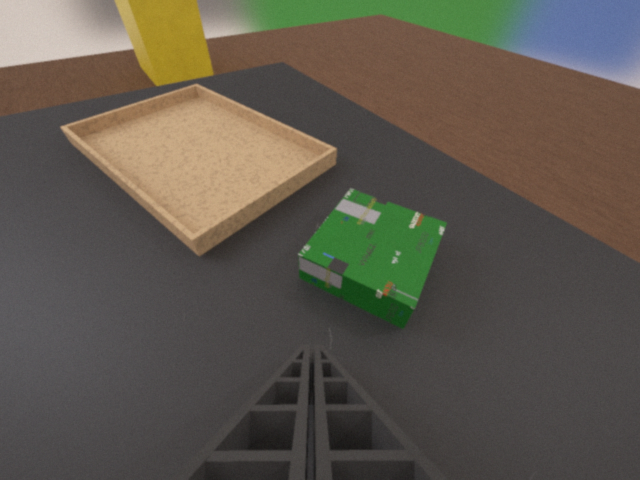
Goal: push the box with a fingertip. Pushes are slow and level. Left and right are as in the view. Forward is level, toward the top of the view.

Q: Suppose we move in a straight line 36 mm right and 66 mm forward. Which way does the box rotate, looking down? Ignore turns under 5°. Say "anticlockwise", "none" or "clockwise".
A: none

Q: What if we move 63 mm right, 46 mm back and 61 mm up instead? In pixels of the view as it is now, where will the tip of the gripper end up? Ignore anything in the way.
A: (590, 478)

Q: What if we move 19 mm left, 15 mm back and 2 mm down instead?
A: (268, 396)
